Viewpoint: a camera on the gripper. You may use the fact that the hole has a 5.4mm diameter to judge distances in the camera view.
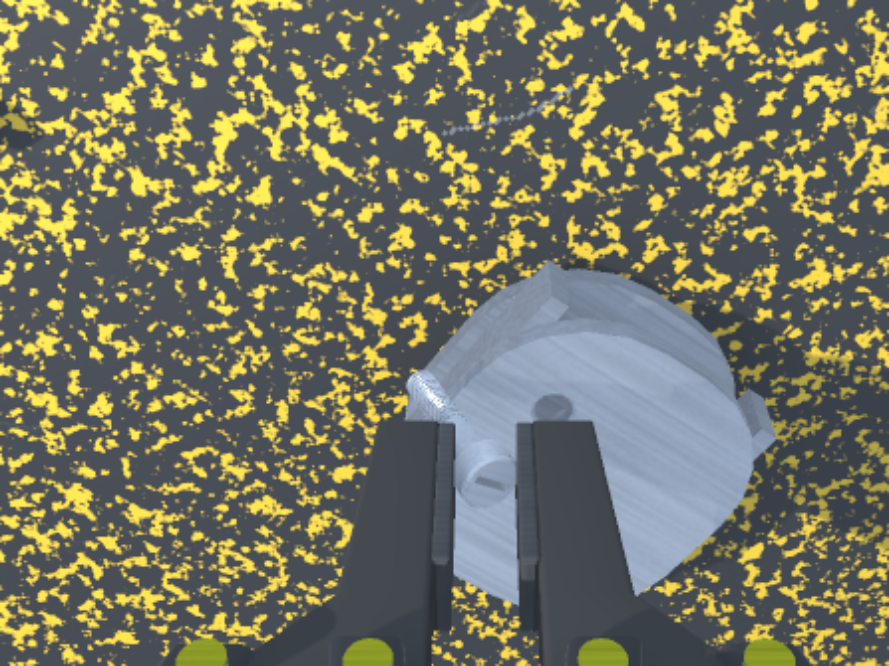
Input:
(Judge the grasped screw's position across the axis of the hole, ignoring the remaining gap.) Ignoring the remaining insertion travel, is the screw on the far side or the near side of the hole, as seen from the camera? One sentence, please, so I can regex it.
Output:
It is on the near side.
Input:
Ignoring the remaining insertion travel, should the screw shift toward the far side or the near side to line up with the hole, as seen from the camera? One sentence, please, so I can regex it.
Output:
It should shift toward the far side.
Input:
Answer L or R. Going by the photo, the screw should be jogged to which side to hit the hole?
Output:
R
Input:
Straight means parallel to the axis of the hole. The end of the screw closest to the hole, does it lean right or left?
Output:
It leans left.
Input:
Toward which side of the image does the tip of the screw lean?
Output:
Left
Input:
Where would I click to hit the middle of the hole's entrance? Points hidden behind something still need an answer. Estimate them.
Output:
(553, 412)
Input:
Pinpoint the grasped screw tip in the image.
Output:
(419, 382)
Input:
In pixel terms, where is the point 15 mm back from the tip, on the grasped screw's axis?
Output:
(468, 450)
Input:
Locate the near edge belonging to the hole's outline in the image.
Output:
(553, 396)
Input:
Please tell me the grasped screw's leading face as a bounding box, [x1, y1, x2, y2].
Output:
[405, 369, 433, 394]
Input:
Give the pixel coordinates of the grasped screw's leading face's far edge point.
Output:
(420, 394)
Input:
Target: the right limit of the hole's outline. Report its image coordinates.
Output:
(572, 412)
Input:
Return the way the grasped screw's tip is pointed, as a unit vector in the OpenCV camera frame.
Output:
[-0.44, -0.40, 0.80]
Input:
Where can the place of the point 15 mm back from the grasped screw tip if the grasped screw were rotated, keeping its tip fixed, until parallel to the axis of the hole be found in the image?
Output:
(413, 458)
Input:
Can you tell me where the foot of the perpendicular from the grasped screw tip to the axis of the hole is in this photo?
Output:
(555, 431)
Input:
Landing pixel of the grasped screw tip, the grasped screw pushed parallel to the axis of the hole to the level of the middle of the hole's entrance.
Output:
(421, 363)
